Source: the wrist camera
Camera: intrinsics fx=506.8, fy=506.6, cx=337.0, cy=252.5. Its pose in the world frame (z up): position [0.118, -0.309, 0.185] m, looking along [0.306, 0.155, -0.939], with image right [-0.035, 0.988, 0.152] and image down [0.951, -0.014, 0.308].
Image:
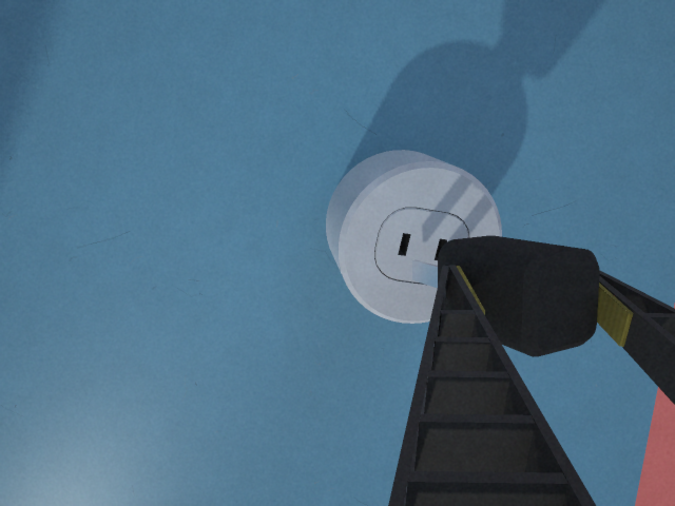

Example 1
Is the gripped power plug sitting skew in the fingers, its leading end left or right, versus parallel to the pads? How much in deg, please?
Left, 25°

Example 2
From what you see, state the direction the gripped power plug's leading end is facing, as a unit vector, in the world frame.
[0.16, -0.29, -0.94]

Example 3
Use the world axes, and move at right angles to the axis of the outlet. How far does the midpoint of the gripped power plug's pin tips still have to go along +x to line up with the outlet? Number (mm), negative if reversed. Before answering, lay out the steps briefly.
Move right ≈ -0.9 mm, along [-0.04, 1.00, 0.00]
Move toward the bottom of the picture ≈ -5.1 mm, along [1.00, 0.04, 0.00]
x: -0.9 × -0.04 + -5.1 × 1.0 = -5.1 mm
So: -5.1

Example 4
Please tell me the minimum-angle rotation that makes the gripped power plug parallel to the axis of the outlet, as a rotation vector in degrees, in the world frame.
[17, 9, 0]

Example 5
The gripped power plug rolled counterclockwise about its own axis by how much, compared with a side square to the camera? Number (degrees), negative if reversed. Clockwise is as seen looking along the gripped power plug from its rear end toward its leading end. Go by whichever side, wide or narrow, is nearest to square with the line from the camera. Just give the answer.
+19

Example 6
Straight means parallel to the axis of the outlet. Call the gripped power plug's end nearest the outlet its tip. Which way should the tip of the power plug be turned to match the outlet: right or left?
Right

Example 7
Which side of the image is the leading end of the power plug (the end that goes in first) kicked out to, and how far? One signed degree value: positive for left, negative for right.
17°

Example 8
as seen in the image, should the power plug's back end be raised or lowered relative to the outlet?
it should be lowered.

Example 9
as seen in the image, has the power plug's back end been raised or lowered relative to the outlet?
it's been raised.

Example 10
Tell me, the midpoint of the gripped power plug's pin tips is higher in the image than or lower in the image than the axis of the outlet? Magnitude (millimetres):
Lower, 5.1 mm

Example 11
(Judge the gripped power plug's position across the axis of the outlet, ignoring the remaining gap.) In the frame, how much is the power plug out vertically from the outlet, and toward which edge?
5.1 mm, toward the bottom edge

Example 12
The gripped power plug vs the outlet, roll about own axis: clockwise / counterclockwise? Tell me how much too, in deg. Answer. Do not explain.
Counterclockwise, 10°

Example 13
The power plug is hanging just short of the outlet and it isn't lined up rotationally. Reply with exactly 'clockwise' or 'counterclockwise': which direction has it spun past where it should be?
counterclockwise
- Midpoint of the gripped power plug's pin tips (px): (430, 267)
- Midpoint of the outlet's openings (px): (422, 247)
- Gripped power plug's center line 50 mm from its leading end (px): (559, 302)
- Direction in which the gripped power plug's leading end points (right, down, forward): [-0.44, -0.14, 0.89]
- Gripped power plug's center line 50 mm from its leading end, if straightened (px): (501, 341)
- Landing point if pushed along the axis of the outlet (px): (424, 261)
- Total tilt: 19°
